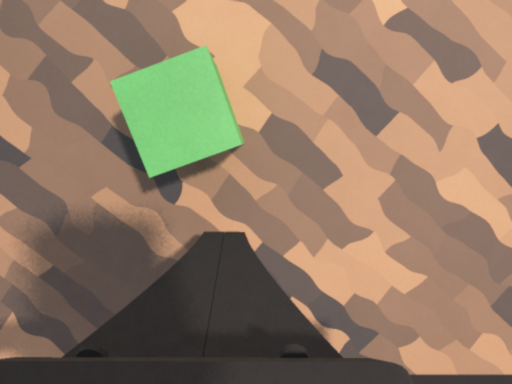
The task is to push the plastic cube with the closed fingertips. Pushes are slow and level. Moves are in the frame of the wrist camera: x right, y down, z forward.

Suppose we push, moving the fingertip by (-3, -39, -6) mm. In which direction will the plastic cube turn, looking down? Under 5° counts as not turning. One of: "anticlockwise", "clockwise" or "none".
anticlockwise

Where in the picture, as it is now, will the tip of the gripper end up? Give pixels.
(212, 128)

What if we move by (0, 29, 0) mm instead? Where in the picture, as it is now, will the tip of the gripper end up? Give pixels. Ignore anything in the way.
(224, 325)

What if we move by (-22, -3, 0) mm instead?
(162, 232)

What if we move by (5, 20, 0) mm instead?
(238, 298)
